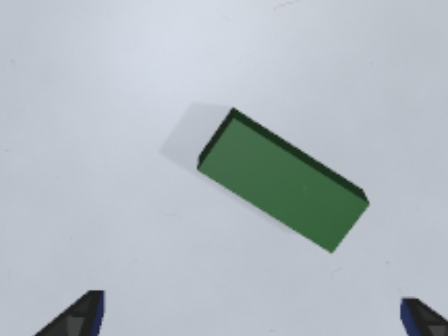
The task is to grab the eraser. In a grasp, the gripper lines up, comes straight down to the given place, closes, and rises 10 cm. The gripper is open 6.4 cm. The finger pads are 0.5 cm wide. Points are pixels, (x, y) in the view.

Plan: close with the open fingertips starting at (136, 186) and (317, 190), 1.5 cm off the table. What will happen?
The fingers miss it, and close on air.
